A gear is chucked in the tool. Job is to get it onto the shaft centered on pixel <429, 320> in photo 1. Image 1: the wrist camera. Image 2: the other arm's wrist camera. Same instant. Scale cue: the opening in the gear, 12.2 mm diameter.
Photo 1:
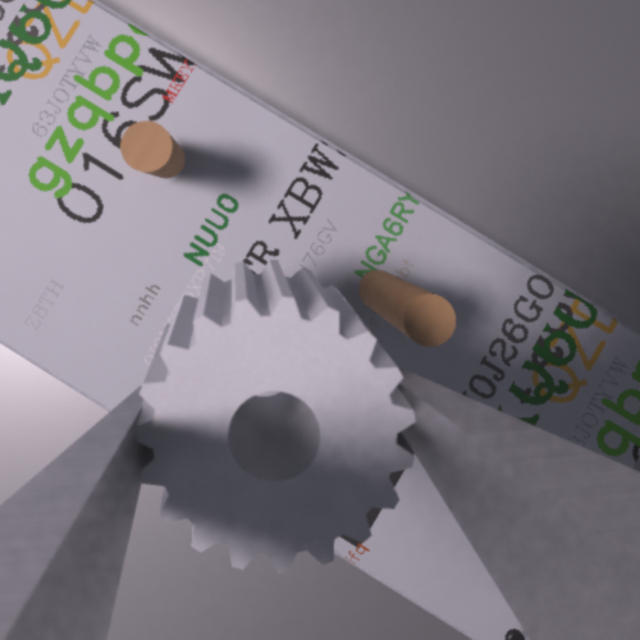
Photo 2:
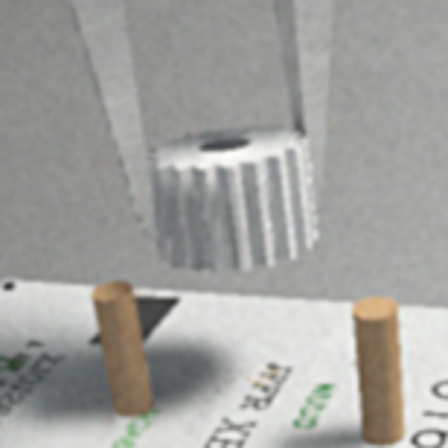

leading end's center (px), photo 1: (263, 362)
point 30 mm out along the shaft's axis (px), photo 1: (525, 377)
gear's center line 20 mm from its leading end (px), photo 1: (271, 421)
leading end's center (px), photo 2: (238, 244)
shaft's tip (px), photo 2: (111, 290)
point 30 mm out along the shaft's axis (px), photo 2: (88, 167)
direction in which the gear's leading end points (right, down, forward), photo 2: [0.15, 0.93, 0.32]
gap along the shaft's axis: 2 mm
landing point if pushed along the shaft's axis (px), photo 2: (239, 253)
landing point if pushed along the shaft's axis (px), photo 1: (262, 358)

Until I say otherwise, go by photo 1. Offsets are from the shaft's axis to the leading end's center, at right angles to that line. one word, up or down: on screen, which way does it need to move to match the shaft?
up

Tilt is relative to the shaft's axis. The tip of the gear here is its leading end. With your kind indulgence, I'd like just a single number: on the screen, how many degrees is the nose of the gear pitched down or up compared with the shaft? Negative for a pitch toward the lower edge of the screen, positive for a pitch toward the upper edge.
+5°

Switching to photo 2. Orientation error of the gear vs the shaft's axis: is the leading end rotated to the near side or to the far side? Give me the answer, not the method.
near side
